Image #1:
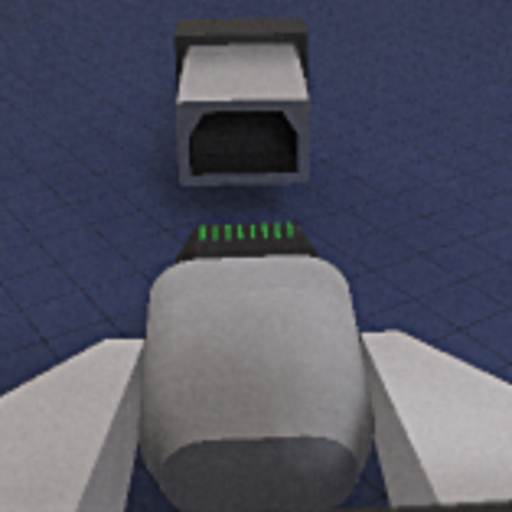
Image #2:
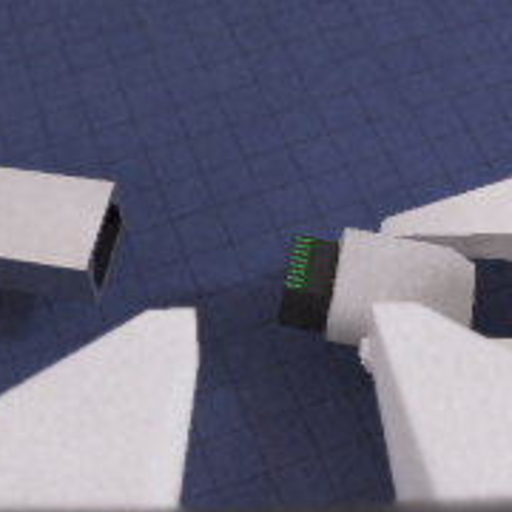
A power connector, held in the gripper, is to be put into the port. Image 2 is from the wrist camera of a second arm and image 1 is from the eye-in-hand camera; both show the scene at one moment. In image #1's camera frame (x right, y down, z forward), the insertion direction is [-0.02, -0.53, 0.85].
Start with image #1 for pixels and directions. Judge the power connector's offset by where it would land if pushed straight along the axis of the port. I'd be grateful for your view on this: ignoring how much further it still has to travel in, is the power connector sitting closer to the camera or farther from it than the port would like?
farther
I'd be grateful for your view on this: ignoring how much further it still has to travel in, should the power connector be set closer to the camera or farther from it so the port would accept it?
closer
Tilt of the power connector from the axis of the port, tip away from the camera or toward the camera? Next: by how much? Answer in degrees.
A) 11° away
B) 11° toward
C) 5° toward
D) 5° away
C
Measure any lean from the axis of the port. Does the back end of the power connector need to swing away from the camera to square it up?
No
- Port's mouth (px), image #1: (243, 142)
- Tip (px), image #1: (246, 259)
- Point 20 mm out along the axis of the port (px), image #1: (245, 187)
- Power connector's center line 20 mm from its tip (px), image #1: (252, 349)
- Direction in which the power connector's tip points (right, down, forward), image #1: [-0.04, -0.61, 0.79]
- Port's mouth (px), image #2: (106, 243)
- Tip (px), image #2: (286, 274)
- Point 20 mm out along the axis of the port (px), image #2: (190, 256)
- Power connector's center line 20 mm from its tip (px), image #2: (374, 290)
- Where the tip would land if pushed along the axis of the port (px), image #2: (107, 246)
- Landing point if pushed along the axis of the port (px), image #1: (244, 149)
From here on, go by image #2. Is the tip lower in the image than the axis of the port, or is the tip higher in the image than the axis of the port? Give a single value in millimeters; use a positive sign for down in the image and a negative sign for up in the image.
0.7
